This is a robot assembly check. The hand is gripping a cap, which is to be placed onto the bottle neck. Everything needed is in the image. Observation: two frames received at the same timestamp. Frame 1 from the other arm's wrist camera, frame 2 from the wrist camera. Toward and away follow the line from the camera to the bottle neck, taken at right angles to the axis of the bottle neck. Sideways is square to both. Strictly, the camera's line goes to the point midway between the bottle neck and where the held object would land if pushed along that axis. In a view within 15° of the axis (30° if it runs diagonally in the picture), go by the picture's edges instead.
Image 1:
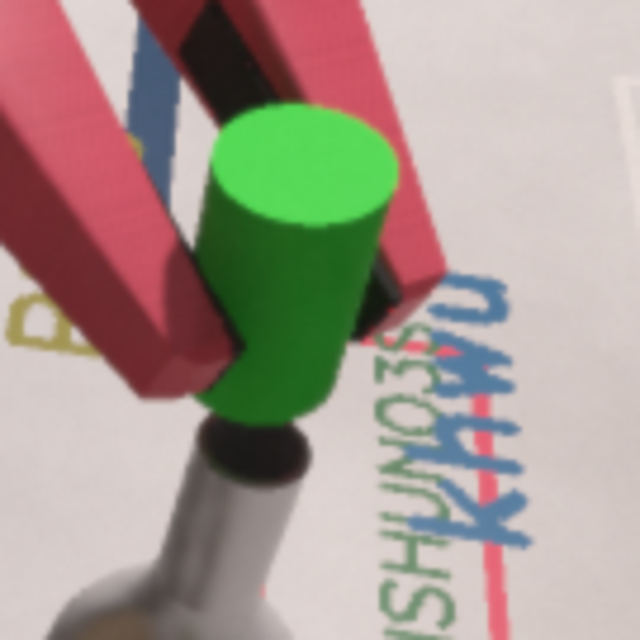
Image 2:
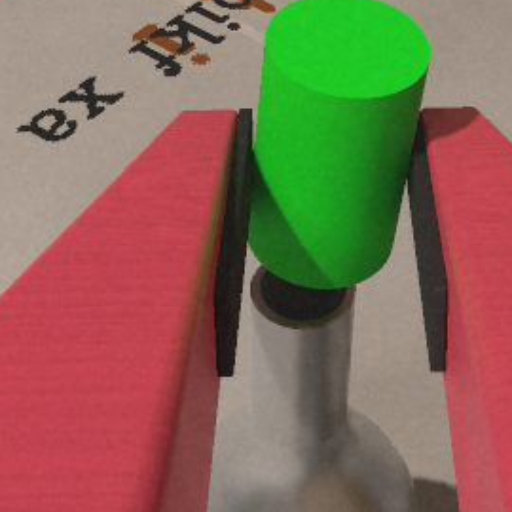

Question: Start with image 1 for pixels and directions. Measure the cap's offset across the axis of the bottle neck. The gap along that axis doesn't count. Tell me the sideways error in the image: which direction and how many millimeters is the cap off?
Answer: Left, 2 mm
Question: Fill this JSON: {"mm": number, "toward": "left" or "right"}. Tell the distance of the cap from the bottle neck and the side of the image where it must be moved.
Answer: {"mm": 2, "toward": "right"}
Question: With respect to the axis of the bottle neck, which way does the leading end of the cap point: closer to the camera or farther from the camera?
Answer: farther
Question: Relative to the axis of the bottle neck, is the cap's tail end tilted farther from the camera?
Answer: no
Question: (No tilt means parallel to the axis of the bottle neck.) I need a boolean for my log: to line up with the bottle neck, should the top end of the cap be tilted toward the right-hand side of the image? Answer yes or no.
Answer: yes
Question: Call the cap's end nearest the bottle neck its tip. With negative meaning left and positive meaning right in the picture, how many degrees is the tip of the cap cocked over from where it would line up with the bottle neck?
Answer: 2.9°
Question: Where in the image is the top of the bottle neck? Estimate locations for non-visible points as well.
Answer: (254, 444)
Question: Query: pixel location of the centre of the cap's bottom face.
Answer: (254, 366)
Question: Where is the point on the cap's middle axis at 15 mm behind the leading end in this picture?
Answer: (283, 245)
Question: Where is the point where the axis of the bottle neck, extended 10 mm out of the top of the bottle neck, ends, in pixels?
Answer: (279, 371)
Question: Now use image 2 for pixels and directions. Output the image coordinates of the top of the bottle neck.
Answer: (303, 286)
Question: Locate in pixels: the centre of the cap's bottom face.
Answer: (319, 234)
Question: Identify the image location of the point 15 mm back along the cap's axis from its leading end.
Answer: (336, 120)
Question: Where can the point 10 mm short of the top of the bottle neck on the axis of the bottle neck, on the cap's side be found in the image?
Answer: (305, 218)
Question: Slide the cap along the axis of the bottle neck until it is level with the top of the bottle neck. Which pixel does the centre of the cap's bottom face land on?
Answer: (316, 299)
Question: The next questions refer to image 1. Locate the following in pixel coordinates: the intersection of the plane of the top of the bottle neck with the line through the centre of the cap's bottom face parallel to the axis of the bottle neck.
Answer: (231, 437)
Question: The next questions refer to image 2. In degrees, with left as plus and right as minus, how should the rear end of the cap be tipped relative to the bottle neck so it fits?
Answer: +4.1°
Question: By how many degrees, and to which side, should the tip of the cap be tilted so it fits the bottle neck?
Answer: 4.1° to the right
